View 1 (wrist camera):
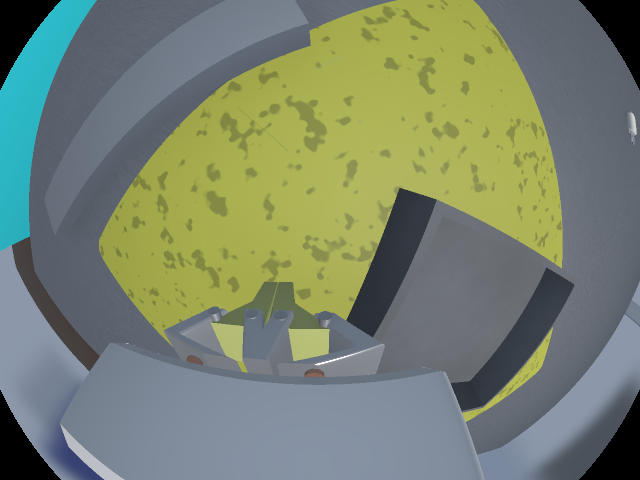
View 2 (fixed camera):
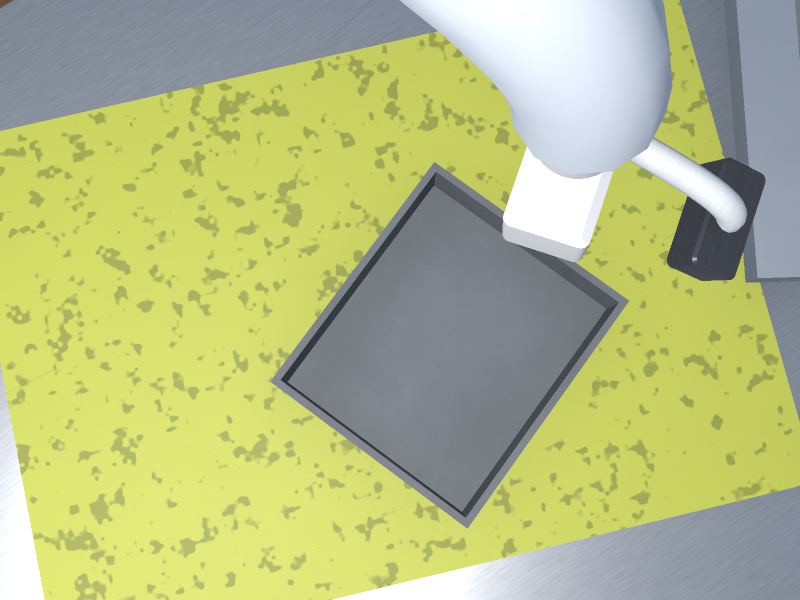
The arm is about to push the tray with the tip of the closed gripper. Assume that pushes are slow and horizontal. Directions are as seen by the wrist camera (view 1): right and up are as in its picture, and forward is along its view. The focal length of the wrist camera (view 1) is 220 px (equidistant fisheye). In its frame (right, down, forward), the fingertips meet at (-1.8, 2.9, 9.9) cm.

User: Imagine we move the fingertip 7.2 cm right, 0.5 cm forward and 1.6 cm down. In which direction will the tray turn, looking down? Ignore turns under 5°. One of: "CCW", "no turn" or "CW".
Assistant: no turn
